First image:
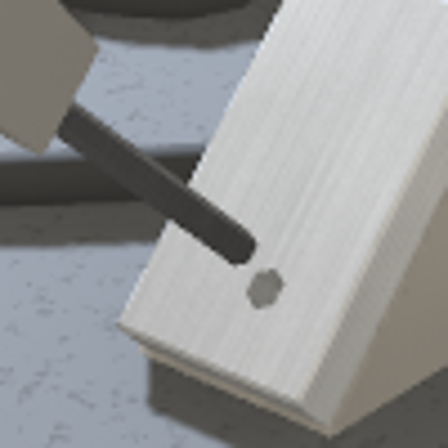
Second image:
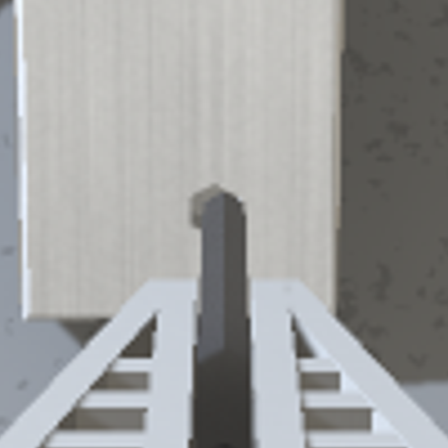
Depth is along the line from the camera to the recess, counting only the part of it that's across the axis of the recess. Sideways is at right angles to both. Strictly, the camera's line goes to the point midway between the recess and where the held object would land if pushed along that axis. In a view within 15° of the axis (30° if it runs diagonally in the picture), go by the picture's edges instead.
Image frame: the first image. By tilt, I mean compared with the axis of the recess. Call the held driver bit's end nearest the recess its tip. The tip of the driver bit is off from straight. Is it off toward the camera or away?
toward

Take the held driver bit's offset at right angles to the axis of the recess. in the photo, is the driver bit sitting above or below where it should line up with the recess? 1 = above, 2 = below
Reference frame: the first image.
1

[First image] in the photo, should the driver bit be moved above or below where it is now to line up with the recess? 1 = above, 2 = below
2

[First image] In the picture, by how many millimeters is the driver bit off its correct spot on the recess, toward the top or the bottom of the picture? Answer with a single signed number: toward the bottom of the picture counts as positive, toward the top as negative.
-1.9 mm
